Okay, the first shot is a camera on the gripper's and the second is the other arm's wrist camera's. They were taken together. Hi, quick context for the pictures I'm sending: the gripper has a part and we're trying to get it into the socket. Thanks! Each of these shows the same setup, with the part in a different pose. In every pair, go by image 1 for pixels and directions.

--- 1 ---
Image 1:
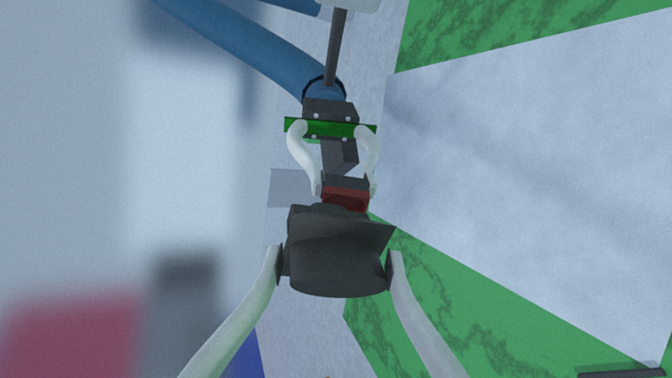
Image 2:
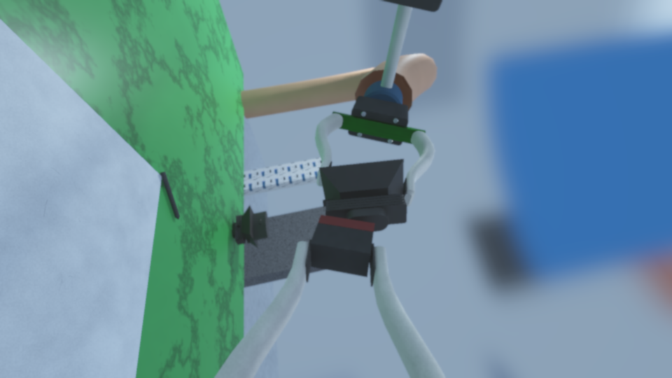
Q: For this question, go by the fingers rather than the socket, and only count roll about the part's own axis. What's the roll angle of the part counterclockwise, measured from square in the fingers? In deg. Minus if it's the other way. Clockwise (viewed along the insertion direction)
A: -15
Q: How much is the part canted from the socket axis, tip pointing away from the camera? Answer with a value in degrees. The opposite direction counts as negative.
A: -1
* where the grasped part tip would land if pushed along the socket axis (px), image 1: (327, 203)
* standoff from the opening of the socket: 9 mm

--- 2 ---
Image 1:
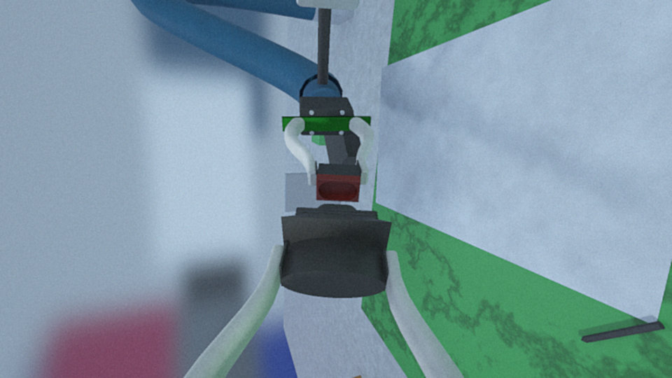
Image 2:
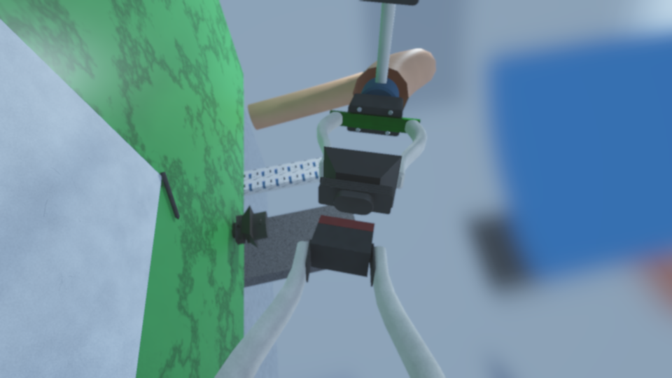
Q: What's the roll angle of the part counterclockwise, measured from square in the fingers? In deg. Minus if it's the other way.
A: 0
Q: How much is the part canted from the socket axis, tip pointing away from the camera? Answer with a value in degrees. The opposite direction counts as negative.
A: 0
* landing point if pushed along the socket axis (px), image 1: (337, 191)
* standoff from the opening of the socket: 24 mm
